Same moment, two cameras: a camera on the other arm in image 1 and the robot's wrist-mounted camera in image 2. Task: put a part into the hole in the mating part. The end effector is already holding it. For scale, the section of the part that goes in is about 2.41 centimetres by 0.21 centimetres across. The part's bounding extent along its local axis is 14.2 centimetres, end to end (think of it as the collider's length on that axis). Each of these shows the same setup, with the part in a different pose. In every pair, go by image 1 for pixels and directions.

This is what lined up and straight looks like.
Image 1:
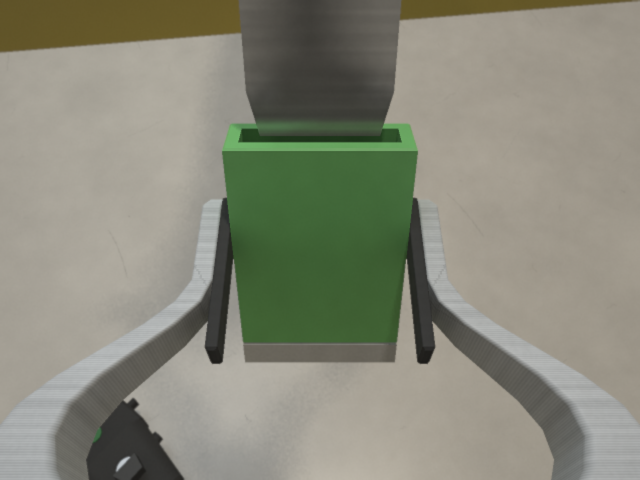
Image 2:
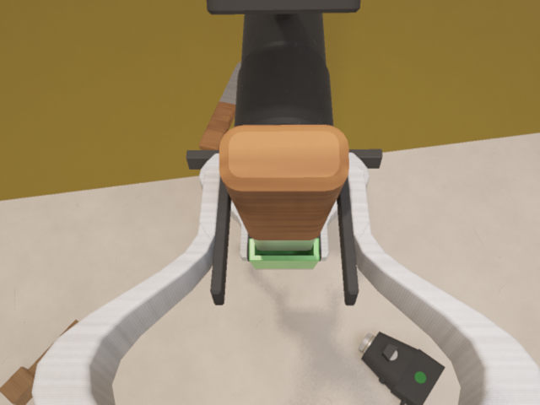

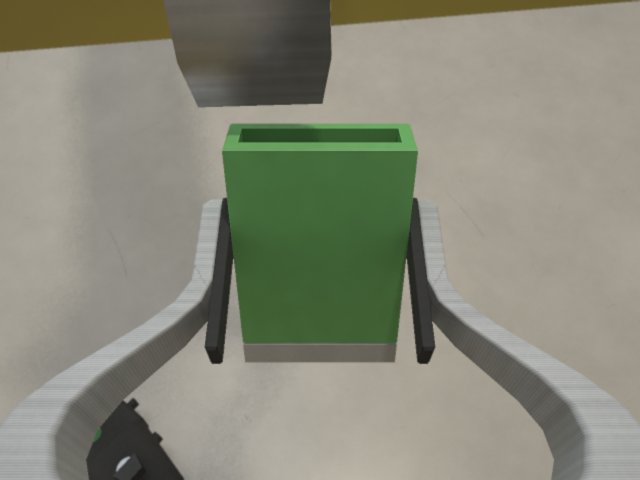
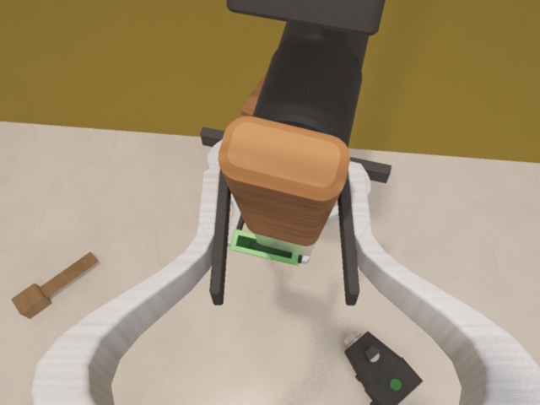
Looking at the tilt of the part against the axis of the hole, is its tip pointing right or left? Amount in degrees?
Right, 3 degrees
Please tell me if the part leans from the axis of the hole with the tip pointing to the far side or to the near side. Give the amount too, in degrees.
Far side, 5 degrees
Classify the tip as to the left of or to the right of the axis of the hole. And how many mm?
Left, 9.9 mm
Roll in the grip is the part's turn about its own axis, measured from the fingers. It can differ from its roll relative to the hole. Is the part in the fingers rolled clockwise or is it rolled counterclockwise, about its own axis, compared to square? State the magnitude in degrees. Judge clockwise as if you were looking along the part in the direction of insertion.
Clockwise, 15 degrees

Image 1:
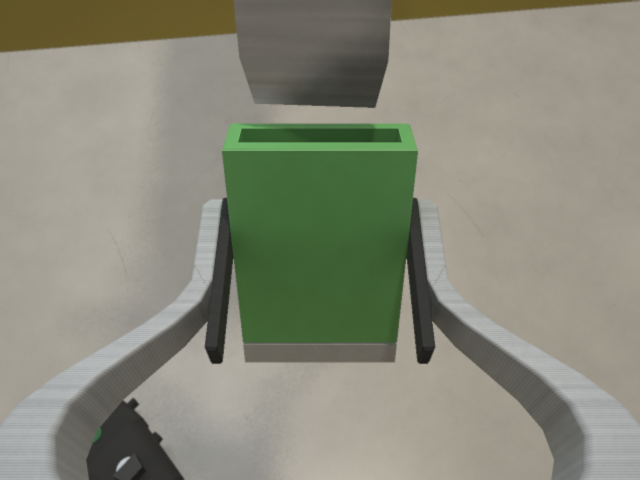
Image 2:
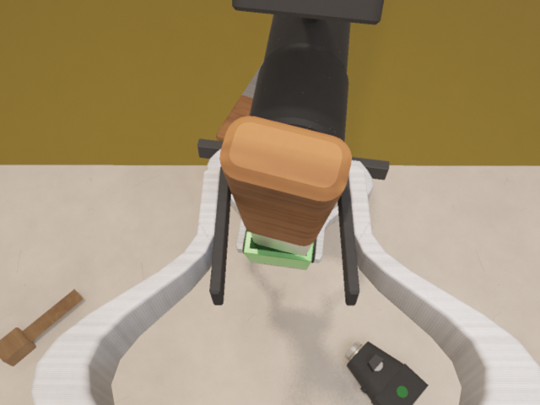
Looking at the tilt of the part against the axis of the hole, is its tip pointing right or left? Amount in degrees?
Right, 1 degree
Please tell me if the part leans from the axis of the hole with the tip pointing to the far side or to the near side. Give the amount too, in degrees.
0 degrees
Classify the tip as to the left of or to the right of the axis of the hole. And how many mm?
Left, 0.9 mm
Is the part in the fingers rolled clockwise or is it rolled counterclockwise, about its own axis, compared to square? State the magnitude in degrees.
Clockwise, 15 degrees

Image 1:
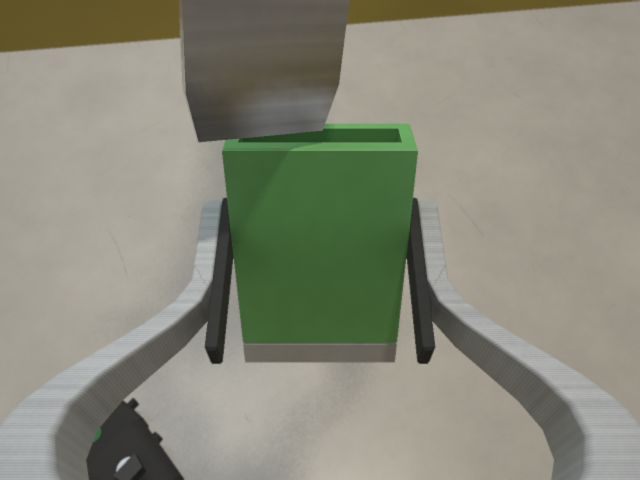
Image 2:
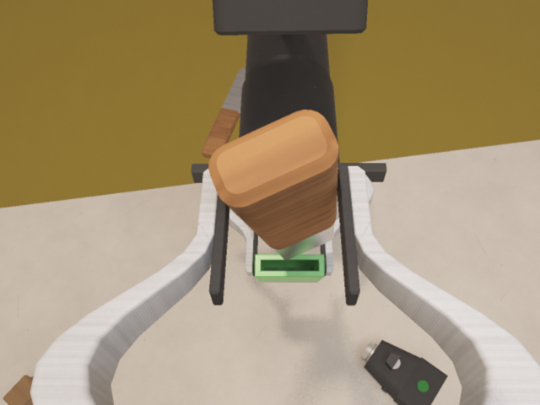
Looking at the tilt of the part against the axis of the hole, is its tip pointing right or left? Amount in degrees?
Left, 6 degrees
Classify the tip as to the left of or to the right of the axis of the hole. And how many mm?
Left, 9.5 mm
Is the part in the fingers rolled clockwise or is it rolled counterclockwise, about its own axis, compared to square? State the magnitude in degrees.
Counterclockwise, 23 degrees

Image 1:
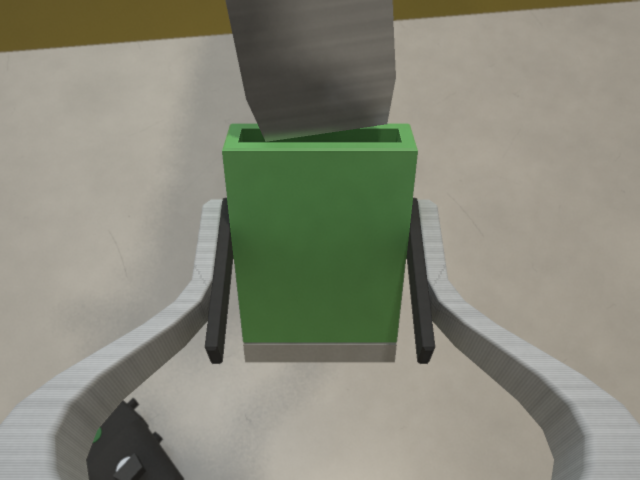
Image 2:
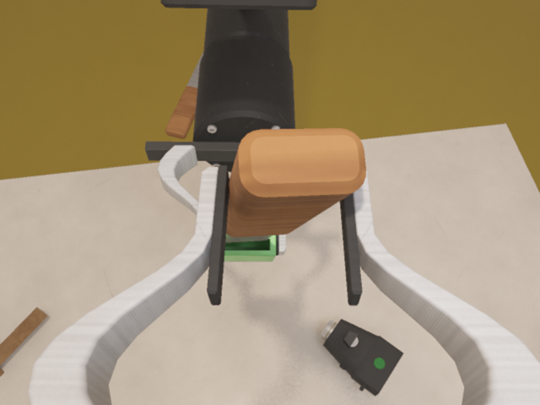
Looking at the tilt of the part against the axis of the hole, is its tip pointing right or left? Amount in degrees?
Right, 7 degrees
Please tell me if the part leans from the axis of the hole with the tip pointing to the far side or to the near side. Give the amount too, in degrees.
0 degrees
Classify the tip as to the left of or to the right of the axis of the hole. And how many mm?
Right, 1.1 mm
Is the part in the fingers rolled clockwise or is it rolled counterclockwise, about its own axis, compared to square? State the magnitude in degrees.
Counterclockwise, 4 degrees
